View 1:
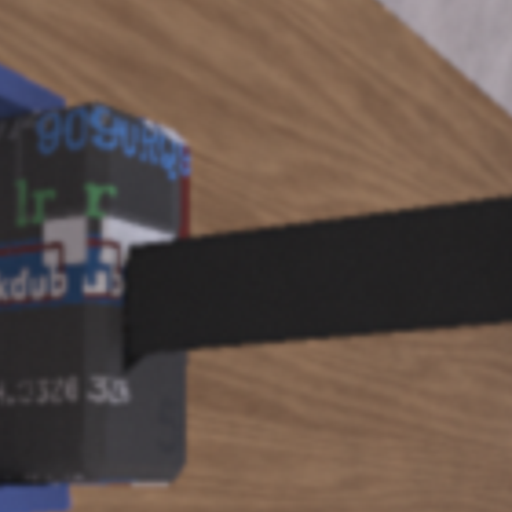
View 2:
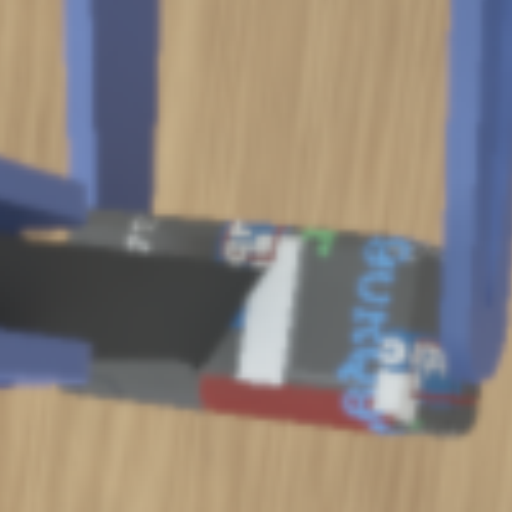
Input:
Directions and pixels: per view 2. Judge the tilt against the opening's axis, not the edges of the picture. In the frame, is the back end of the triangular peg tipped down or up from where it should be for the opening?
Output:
down

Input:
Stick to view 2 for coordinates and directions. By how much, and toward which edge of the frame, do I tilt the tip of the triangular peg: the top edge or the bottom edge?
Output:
2° toward the bottom edge

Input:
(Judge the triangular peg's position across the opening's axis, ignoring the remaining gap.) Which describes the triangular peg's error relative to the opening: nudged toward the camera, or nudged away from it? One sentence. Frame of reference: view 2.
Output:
It's nudged toward the camera.

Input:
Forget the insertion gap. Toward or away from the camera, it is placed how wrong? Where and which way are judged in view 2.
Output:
Too much toward the camera

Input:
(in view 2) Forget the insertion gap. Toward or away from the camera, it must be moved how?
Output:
Away from the camera
